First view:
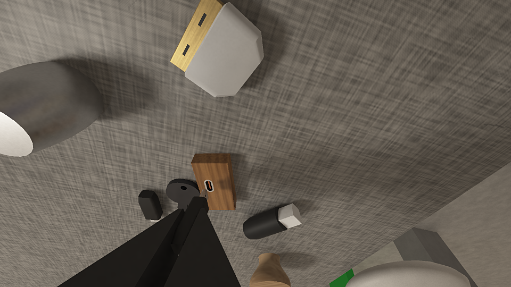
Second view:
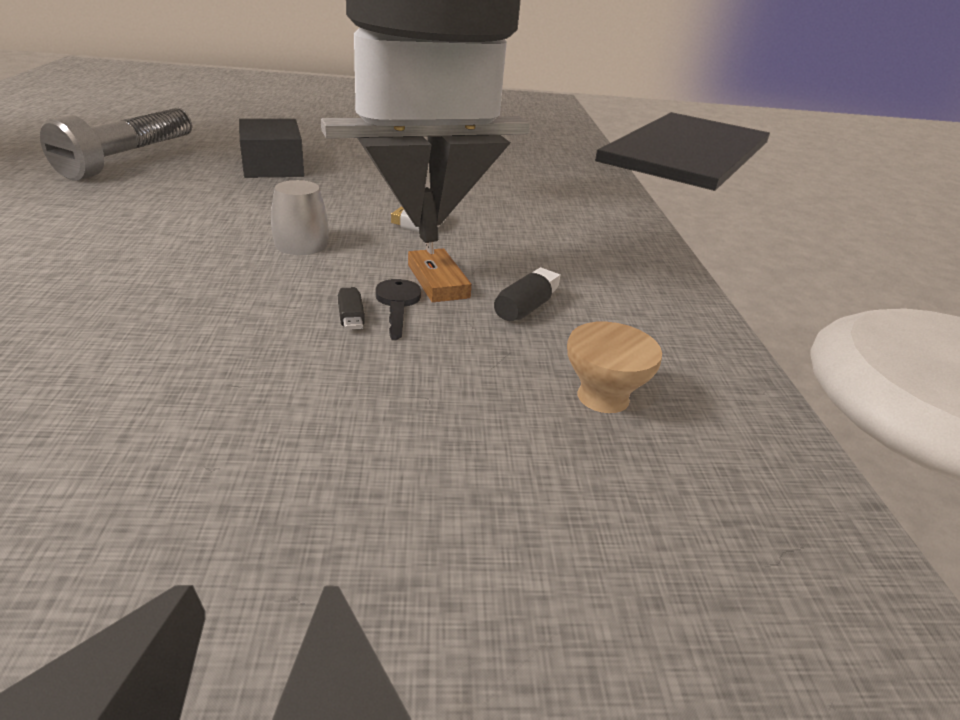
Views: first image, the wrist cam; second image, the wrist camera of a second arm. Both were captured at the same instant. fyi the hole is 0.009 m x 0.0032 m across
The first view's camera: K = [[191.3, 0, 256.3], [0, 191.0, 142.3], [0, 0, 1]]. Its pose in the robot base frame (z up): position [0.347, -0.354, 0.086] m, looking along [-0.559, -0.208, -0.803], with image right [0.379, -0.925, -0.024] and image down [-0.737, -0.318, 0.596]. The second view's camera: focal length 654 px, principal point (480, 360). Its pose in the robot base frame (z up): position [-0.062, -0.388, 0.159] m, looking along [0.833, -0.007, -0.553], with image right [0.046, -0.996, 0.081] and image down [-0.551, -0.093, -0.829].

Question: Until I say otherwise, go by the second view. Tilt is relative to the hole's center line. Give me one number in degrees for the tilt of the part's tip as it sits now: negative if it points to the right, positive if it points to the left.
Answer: -7°
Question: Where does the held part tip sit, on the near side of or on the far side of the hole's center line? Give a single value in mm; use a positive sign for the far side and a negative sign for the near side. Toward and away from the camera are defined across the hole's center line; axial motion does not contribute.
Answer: +1.3
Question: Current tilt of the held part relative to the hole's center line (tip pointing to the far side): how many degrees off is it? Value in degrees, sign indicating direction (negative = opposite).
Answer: -3
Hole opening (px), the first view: (209, 185)
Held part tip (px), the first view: (205, 193)
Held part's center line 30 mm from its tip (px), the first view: (181, 244)
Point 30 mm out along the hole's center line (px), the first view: (195, 234)
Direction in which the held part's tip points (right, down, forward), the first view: [0.13, -0.53, 0.84]
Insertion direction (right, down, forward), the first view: [0.02, -0.60, 0.80]
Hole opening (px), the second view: (430, 264)
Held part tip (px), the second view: (430, 251)
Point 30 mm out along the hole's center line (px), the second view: (433, 210)
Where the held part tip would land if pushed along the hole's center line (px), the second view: (429, 263)
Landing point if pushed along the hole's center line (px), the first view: (208, 184)
